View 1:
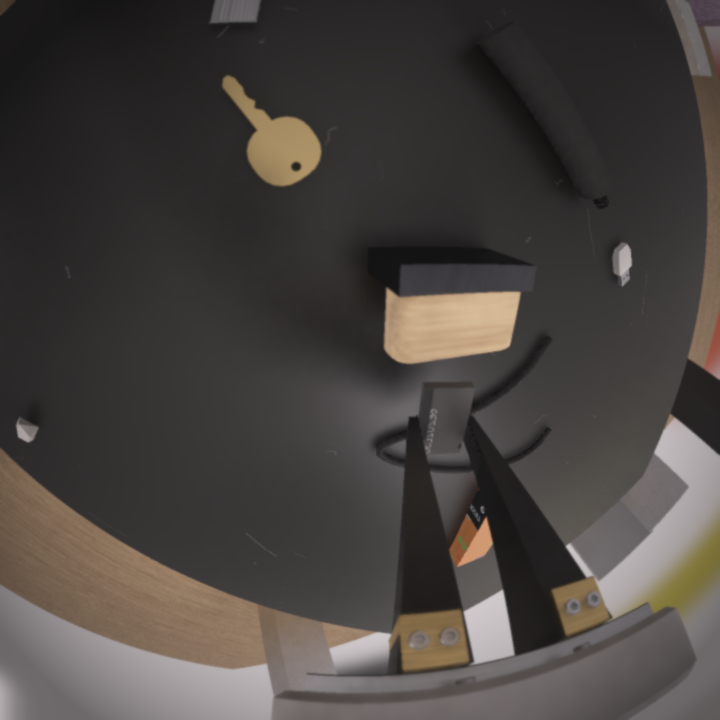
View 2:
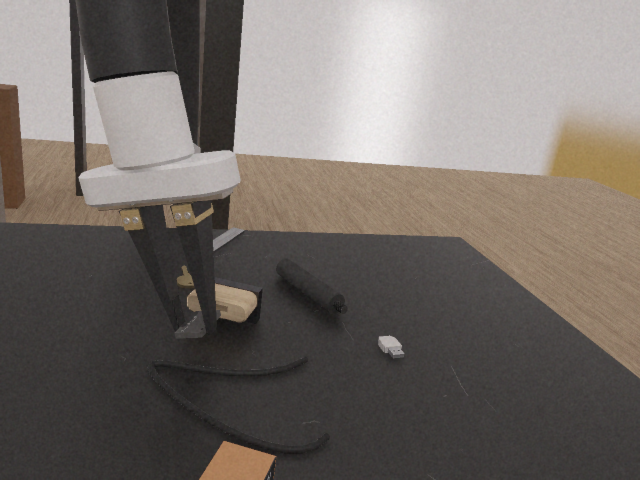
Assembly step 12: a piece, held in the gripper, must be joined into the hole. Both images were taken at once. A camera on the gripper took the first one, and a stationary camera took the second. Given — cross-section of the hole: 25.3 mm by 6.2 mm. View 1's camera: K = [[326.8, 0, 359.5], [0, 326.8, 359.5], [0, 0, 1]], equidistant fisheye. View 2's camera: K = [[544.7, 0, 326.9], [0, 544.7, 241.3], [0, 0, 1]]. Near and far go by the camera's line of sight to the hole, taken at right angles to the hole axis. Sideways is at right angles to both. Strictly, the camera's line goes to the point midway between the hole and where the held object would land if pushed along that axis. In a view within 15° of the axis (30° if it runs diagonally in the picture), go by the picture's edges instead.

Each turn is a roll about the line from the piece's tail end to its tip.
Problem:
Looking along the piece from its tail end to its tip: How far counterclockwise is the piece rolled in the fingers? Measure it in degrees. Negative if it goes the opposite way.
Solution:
0.0
